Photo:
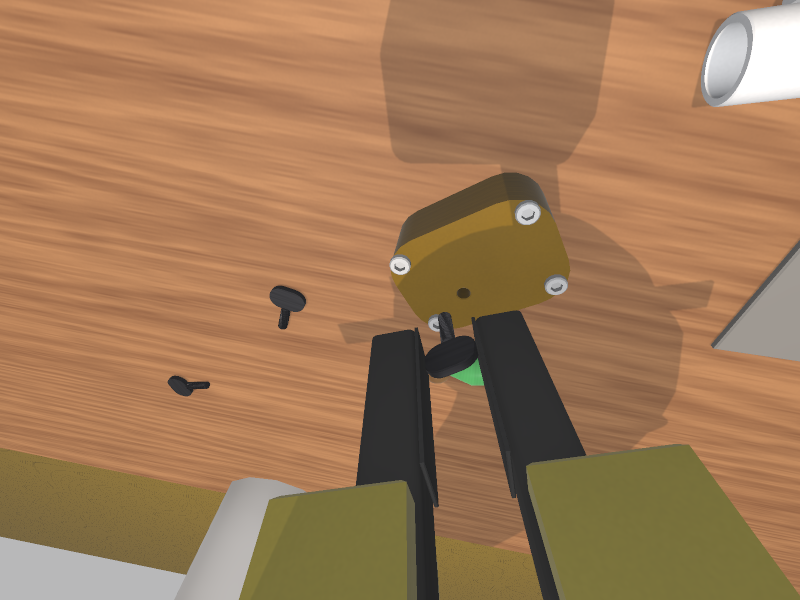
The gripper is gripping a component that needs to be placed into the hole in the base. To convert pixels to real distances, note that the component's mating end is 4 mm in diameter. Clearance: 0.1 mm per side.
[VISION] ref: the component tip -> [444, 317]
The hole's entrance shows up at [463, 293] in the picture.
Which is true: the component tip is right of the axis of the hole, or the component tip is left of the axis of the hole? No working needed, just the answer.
left

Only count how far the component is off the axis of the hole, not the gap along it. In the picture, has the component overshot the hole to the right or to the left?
It has overshot to the left.

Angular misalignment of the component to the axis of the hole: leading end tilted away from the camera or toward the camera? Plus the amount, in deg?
away, 5°

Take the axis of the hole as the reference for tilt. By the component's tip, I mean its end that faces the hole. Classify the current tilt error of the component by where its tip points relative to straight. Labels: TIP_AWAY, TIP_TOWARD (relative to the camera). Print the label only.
TIP_AWAY

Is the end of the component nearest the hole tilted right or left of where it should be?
left

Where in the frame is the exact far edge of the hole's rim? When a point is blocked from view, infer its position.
[463, 299]

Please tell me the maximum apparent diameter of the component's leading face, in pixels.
14 px

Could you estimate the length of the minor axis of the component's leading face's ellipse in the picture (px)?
11 px

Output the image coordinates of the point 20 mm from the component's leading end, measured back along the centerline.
[451, 365]

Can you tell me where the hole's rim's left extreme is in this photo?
[456, 293]

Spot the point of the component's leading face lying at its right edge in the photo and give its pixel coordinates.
[451, 316]

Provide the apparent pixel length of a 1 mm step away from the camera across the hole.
2.6

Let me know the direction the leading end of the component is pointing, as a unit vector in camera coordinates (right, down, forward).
[0.00, -0.54, 0.84]

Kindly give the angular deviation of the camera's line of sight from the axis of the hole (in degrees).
37°

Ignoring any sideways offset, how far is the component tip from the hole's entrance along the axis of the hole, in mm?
11.2 mm

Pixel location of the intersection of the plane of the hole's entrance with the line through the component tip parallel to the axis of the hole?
[446, 293]

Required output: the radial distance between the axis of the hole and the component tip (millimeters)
5.4 mm
